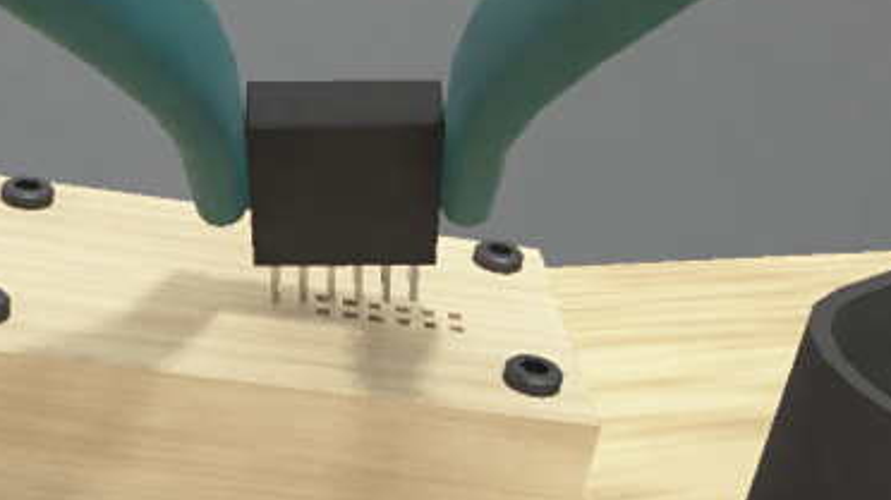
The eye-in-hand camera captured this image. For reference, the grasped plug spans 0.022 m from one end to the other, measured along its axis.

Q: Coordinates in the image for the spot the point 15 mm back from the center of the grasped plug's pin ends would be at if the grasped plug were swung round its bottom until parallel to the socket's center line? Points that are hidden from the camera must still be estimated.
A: [371, 139]
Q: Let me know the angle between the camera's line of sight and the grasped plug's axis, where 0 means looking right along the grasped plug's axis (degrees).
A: 44.0
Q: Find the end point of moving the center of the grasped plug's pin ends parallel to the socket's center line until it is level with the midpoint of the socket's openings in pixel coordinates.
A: [341, 306]
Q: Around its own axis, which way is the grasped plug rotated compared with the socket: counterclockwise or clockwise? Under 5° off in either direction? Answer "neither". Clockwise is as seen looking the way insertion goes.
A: neither
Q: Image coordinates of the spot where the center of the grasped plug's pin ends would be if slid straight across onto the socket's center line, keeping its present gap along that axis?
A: [393, 296]
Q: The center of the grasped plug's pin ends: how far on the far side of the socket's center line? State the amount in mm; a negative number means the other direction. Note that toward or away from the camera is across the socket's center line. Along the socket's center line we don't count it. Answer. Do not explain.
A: -0.6
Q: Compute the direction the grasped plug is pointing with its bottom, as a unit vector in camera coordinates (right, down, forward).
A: [0.00, 0.68, 0.73]
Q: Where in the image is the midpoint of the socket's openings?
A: [389, 313]
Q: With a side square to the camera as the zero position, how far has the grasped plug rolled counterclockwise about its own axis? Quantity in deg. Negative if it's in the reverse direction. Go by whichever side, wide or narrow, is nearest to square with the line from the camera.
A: +0.9
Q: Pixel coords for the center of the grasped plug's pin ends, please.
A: [344, 289]
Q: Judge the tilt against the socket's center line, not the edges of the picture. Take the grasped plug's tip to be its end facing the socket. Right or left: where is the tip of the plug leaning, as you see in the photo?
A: right
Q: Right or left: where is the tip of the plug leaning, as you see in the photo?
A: right
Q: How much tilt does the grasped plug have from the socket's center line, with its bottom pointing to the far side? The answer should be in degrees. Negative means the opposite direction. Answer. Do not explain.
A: +21.0
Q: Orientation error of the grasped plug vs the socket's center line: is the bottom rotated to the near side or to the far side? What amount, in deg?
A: 21.0° to the far side
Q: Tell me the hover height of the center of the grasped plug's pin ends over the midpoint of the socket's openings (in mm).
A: 1.8
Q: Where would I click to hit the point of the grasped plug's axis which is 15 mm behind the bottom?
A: [344, 168]
